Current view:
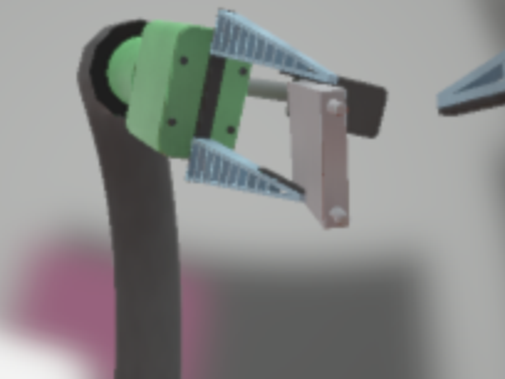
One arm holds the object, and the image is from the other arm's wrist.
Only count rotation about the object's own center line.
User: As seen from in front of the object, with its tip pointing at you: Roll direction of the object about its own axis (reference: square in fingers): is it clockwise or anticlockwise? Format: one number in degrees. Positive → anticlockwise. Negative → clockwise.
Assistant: +16
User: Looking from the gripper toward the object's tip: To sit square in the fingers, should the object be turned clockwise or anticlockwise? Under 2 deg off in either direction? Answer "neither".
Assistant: Anticlockwise
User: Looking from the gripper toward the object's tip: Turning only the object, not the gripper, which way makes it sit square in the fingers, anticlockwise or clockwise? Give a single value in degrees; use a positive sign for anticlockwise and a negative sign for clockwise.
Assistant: +16
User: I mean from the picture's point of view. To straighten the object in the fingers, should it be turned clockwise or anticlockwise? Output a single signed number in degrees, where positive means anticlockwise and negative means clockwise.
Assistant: -16
